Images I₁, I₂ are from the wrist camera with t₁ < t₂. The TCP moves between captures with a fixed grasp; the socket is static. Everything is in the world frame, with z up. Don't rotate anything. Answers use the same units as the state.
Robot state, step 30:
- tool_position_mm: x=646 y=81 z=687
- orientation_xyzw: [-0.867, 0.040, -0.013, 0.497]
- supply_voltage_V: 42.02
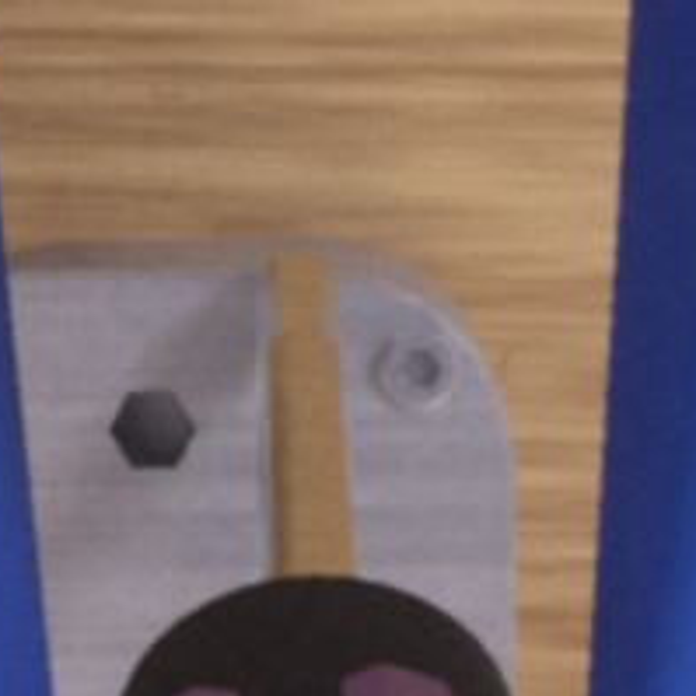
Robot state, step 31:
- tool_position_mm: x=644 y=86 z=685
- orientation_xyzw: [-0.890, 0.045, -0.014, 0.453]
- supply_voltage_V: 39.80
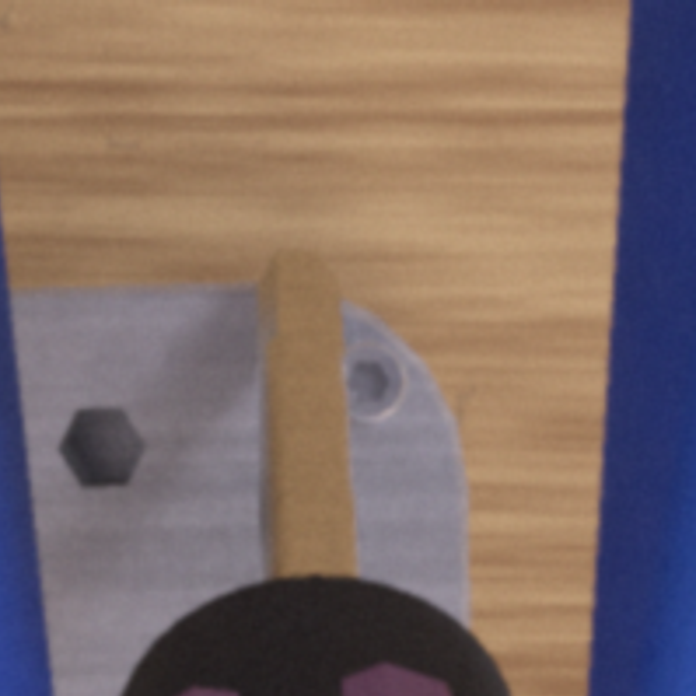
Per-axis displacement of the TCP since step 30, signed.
x=-2 y=5 z=-2
